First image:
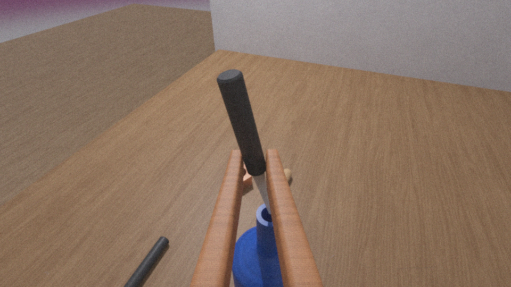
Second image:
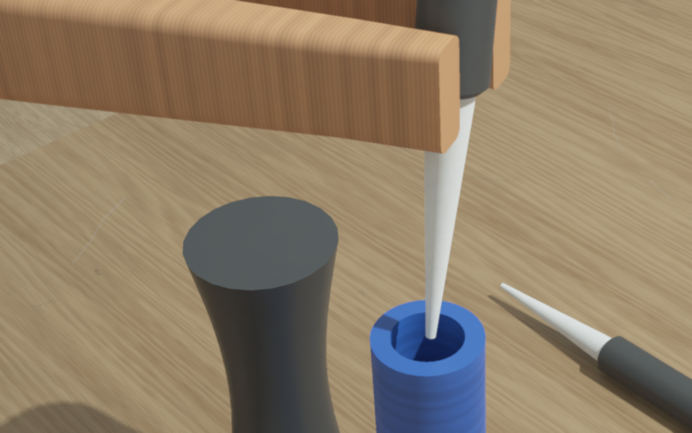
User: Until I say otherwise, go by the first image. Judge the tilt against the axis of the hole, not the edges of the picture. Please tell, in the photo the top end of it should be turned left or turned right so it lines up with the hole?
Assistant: right
